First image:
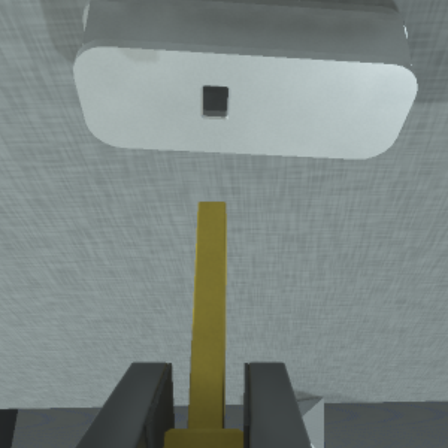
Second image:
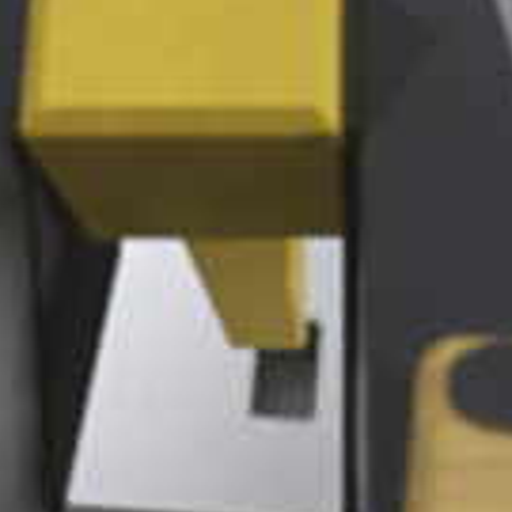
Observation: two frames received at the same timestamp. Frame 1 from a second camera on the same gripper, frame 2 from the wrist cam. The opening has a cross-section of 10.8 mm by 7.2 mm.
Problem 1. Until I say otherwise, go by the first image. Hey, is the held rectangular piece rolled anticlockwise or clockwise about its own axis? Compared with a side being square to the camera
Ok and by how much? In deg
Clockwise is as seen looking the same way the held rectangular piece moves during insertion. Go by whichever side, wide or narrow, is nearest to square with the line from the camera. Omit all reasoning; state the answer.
4° anticlockwise

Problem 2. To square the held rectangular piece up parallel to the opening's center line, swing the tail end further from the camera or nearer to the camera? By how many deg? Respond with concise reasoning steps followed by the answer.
Leading end at (213, 213)
50 mm back along its center line: (207, 401)
If it were straight, that would be at (208, 406)
The difference has a component of 4.0 px nearer to the camera
At about 1.36 px/mm, that's 4.0 / 1.36 = 2.9 mm
Its tail end leans asin(2.9 / 50) = 3° that way, so its leading end points further from the camera
So: 3° further

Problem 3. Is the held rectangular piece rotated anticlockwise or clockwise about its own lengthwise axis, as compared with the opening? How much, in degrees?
4° anticlockwise

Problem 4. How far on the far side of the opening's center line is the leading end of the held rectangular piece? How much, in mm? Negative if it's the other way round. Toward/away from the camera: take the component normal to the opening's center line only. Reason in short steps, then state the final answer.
Leading end at (213, 213), opening at (215, 103)
Gap along the axis ≈ 39.3 mm
Pushed straight in, it lands at (215, 100)
Its miss has a component of 2.5 px nearer to the camera
Scale that way ≈ 2.84 px/mm
Offset = 2.5 / 2.84 = 0.9 mm
So: -0.9

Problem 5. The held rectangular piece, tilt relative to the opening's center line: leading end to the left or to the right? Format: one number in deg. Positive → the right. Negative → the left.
0
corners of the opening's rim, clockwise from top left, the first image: (202, 86), (228, 88), (227, 118), (202, 117)
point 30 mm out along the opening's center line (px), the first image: (213, 186)
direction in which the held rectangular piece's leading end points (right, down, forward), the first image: [-0.01, -0.88, 0.47]
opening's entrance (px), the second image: (285, 366)
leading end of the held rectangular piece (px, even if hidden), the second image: (267, 290)
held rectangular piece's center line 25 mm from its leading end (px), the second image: (252, 233)
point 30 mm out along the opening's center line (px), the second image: (273, 304)
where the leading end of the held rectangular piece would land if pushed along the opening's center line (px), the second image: (284, 374)
